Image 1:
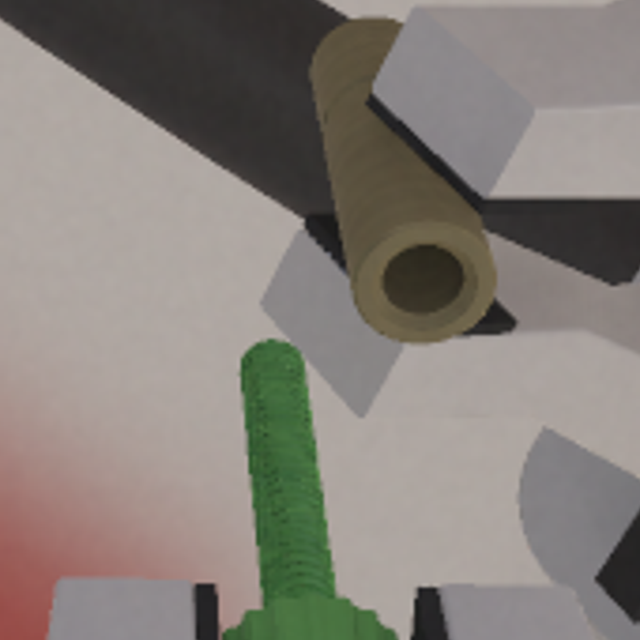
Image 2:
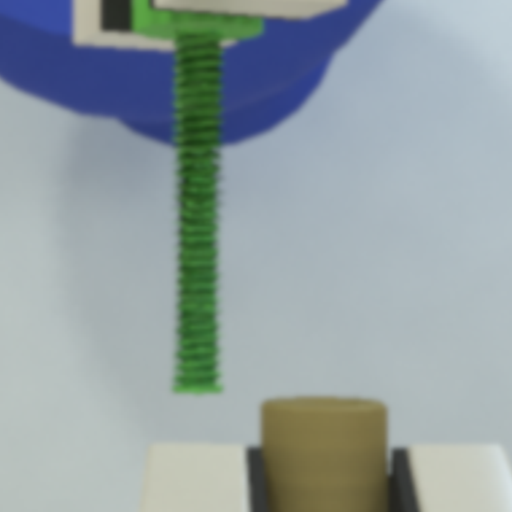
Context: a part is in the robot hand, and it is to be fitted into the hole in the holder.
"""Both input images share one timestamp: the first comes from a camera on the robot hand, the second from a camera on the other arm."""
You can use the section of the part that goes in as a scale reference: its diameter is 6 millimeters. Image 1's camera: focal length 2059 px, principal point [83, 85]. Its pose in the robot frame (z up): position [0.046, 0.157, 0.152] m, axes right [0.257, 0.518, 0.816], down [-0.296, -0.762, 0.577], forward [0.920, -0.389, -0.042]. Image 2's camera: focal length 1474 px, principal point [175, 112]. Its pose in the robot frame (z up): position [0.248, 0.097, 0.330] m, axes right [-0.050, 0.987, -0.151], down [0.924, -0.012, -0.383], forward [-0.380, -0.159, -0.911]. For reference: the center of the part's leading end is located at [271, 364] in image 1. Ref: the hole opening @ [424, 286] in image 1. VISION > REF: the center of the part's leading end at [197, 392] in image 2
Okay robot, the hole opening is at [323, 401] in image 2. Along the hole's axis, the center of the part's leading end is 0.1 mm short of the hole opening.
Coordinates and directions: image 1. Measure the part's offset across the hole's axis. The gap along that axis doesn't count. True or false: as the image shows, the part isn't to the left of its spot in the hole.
False
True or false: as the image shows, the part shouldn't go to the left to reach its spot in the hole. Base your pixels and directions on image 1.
True
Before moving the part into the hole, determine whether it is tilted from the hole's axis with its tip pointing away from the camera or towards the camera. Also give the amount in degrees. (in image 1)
0°
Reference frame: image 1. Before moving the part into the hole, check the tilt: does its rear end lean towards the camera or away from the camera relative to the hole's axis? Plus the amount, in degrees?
0°
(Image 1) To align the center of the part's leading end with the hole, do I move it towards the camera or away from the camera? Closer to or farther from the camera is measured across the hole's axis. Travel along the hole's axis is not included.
Towards
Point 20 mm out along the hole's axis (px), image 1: [458, 419]
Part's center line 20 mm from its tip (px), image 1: [288, 503]
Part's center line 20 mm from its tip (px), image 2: [197, 207]
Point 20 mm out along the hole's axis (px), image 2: [322, 205]
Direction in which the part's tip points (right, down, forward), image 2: [0.00, 0.99, -0.11]
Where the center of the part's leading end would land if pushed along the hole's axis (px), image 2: [197, 393]
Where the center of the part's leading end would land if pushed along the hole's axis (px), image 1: [271, 363]
